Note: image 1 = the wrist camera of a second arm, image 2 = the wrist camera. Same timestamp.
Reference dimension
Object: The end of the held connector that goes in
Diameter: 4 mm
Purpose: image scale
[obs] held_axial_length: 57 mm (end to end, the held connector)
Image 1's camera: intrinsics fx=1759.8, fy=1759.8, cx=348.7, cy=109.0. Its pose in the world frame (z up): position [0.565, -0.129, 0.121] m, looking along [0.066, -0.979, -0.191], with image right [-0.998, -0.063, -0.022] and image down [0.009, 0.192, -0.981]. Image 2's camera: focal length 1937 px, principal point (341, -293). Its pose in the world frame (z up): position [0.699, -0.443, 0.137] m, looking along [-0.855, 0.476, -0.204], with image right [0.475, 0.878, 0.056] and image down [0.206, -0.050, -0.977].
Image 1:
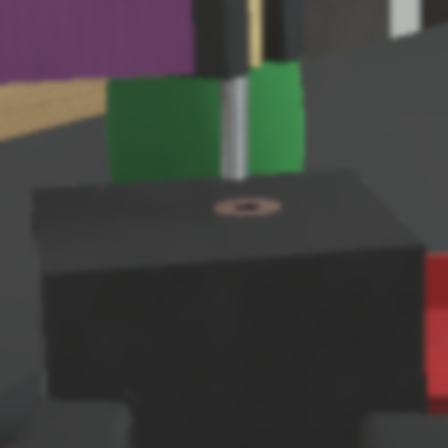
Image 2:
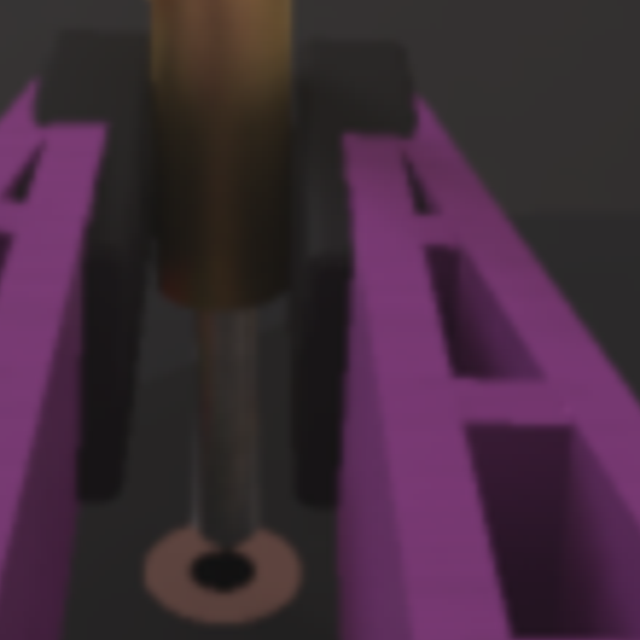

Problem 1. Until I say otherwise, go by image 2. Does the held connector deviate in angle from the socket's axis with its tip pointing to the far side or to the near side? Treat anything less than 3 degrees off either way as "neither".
neither

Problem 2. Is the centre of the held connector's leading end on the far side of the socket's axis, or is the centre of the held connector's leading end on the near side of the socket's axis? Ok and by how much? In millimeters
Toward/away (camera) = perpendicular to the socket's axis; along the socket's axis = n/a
2.1 mm to the near side

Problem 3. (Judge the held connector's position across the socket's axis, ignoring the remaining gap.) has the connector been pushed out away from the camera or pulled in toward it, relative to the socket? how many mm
pulled in toward the camera, 2.1 mm

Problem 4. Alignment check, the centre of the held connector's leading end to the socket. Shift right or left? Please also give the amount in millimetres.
0.2 mm left

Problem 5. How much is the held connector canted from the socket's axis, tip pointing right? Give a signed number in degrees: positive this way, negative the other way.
3
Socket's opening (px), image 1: (247, 207)
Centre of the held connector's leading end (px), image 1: (234, 180)
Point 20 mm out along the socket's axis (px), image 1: (243, 79)
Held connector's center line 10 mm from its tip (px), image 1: (234, 116)
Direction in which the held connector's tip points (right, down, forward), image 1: [0.00, 0.99, 0.14]
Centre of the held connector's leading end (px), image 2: (227, 535)
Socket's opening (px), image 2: (222, 571)
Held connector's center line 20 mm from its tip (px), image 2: (223, 248)
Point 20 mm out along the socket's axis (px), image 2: (236, 291)
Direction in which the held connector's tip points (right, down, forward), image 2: [0.00, 0.98, 0.21]
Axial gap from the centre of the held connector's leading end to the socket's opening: 4.1 mm
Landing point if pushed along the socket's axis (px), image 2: (224, 592)
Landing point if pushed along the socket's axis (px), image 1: (235, 206)
